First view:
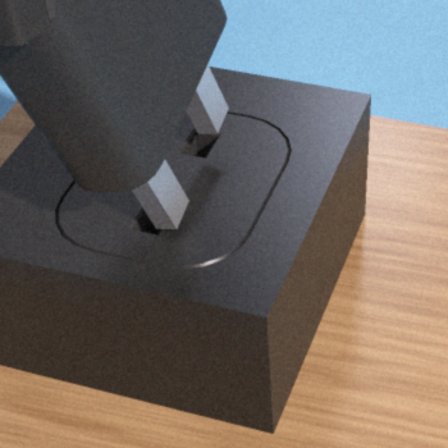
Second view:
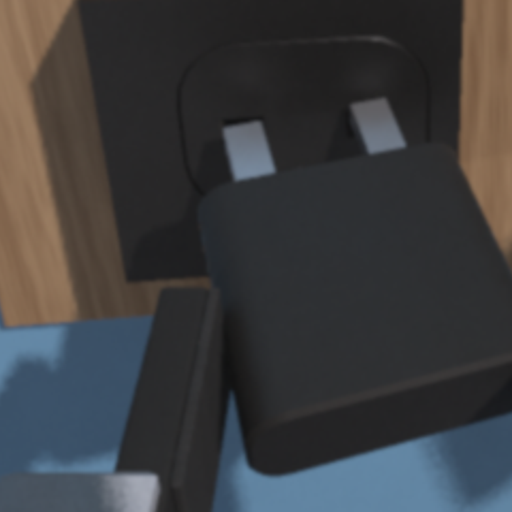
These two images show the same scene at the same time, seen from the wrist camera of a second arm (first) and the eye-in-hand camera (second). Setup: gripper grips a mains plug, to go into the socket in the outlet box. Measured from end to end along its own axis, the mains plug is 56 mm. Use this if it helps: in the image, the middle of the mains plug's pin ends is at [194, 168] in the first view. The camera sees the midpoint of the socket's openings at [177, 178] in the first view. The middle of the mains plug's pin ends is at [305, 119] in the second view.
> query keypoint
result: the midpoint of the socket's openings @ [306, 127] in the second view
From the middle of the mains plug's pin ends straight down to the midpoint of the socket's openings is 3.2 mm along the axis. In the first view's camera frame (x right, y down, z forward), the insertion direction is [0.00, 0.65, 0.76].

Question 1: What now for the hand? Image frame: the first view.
Swing the mains plug's rear end 17° right and 4° away from the camera, pivoting on its tip. Move the mains plug 3 mm left and 2 mm away from the camera. Then slide it straight in.
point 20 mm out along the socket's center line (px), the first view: [163, 81]
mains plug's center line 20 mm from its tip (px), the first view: [146, 81]
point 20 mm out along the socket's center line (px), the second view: [309, 195]
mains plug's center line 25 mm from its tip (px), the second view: [343, 231]
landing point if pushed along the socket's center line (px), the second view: [305, 109]
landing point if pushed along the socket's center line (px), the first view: [196, 182]
